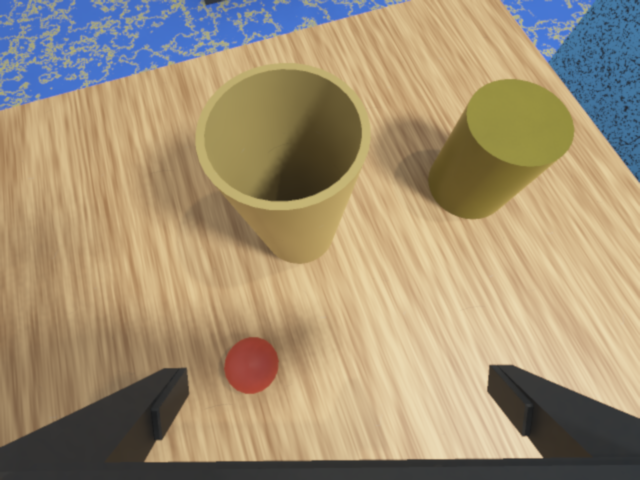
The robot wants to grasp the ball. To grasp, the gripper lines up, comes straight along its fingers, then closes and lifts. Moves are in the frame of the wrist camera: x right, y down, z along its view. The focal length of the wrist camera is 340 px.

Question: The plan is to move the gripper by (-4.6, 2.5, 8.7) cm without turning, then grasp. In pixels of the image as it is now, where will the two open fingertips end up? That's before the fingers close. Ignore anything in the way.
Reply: (167, 361) and (337, 360)

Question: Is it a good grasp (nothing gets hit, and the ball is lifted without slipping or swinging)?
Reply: Yes.

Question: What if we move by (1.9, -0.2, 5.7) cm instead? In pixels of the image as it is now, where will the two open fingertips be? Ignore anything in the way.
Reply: (269, 329) and (469, 327)

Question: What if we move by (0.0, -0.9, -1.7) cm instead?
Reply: (166, 374) and (516, 370)
